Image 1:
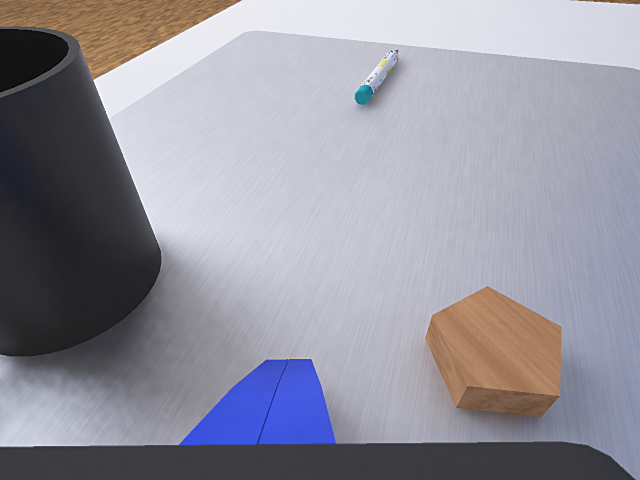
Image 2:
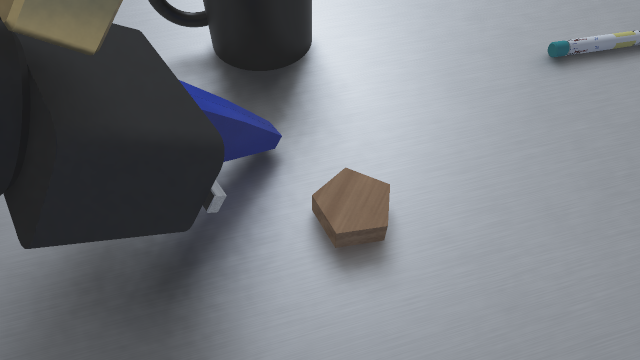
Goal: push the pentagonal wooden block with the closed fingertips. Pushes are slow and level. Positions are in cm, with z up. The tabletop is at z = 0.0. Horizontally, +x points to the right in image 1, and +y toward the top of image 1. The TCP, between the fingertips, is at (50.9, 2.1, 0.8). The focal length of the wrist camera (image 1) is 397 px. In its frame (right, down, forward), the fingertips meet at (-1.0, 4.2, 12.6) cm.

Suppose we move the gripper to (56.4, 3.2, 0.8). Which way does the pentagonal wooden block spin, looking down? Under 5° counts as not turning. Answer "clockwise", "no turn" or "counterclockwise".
clockwise
